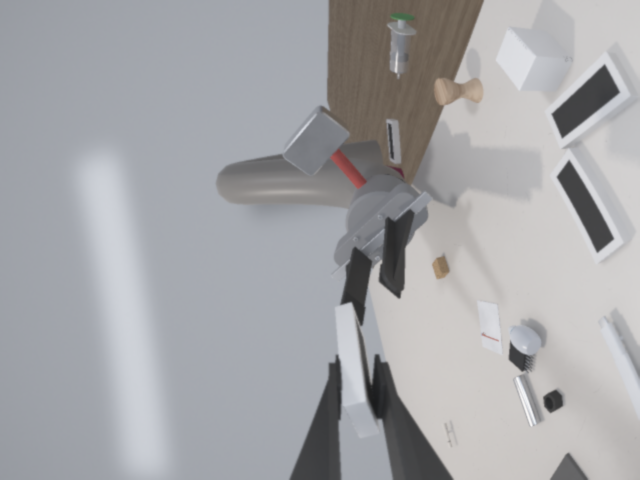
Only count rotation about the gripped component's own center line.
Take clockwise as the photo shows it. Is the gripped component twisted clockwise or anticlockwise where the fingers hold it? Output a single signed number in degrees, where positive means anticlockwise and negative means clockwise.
19
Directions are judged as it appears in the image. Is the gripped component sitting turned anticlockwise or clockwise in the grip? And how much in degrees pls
19° anticlockwise
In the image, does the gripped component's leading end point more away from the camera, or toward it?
Away
